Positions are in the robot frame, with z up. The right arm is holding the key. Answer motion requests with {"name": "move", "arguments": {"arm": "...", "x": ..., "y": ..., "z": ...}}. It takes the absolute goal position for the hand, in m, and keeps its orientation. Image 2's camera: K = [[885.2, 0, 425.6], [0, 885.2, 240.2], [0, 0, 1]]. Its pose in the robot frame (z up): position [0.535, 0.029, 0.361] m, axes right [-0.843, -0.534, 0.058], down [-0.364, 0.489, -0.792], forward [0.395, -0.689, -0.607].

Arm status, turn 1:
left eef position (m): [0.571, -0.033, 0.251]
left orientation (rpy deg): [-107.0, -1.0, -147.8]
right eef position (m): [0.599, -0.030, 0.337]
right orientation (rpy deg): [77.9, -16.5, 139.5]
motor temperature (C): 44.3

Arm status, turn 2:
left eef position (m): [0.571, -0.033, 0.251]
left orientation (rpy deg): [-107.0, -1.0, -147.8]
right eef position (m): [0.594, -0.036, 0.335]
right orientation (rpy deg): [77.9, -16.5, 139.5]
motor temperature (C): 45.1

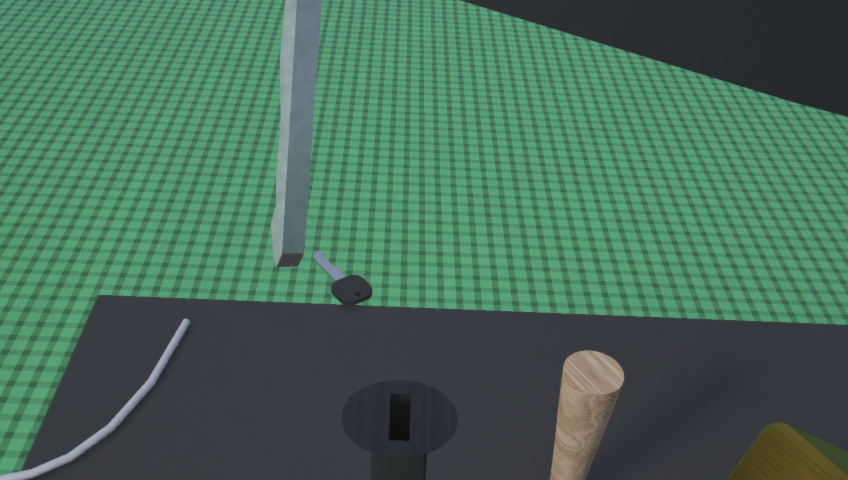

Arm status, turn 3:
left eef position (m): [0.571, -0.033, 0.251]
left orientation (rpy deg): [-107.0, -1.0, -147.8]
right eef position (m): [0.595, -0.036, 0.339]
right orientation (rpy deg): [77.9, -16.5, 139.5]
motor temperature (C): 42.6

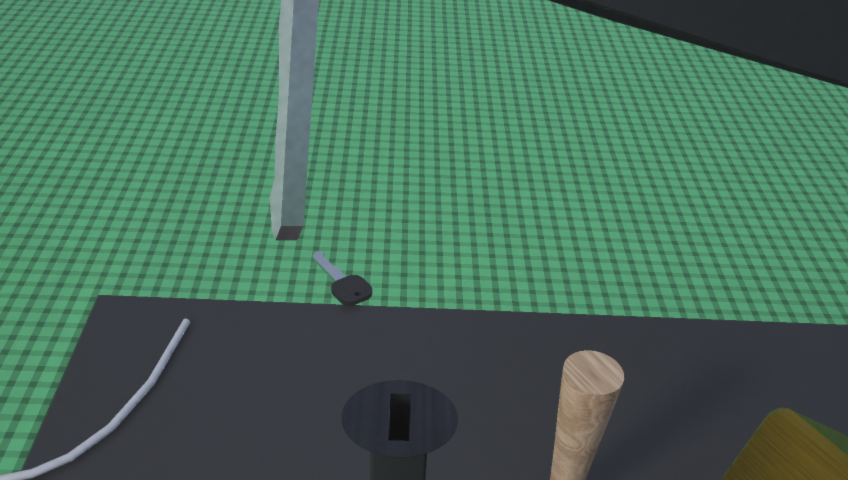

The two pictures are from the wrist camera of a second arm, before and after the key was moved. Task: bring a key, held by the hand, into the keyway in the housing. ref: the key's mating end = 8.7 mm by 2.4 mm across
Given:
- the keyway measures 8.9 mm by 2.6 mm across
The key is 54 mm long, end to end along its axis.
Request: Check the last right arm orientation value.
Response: [77.9, -16.5, 139.5]
